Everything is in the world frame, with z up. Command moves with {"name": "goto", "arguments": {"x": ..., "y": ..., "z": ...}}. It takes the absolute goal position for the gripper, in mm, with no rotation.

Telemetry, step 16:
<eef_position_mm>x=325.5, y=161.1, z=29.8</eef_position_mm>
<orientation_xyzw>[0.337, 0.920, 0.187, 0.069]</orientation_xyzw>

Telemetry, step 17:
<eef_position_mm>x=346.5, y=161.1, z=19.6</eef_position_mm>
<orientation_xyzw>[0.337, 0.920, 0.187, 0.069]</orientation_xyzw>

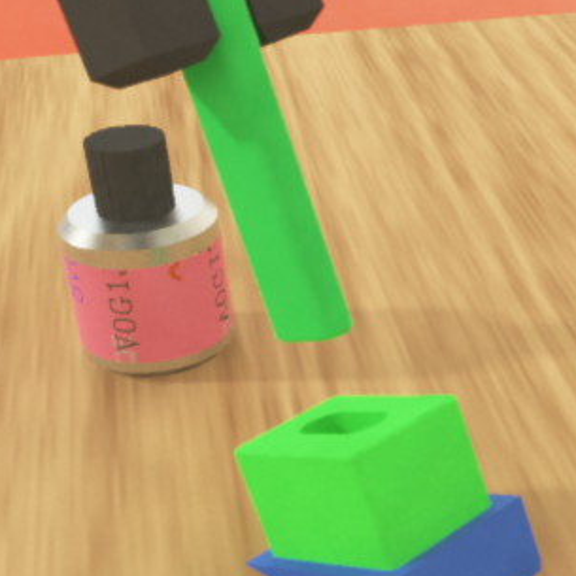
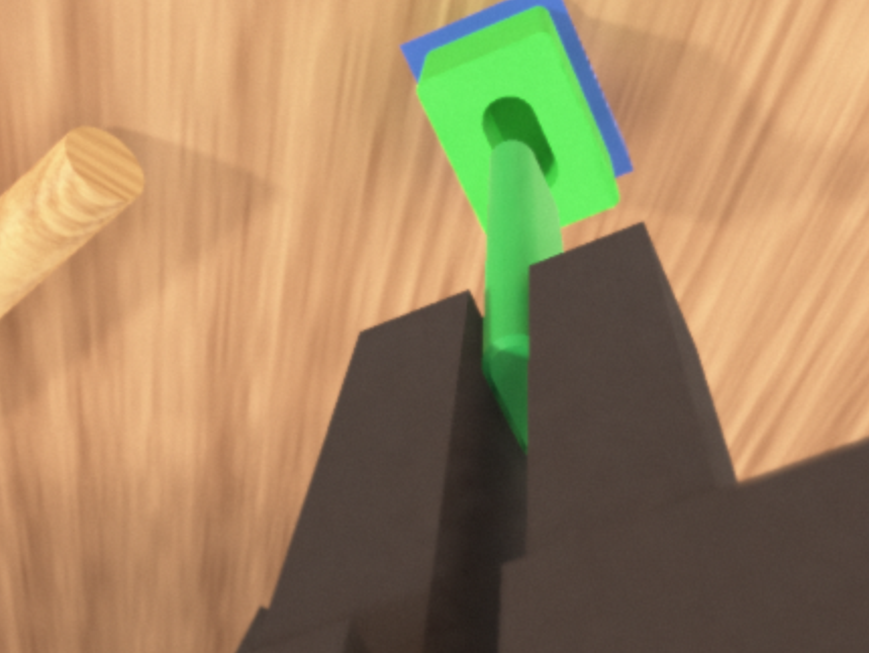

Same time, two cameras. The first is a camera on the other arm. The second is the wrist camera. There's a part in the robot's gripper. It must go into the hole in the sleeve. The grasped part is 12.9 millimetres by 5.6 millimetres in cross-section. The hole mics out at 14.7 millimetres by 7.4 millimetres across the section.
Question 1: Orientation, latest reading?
[0.337, 0.920, 0.187, 0.069]

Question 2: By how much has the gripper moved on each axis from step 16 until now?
x=21.0, y=0.0, z=-10.2
